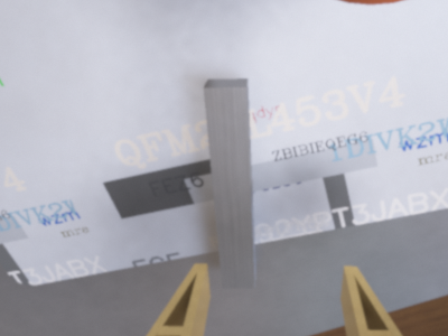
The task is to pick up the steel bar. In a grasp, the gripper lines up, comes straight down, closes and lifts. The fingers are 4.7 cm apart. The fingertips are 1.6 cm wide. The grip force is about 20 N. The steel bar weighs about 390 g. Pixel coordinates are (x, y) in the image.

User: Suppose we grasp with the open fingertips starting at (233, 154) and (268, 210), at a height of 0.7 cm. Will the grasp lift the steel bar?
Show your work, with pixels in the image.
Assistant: Way in: a finger hits the steel bar at (243, 156).
Answer: No
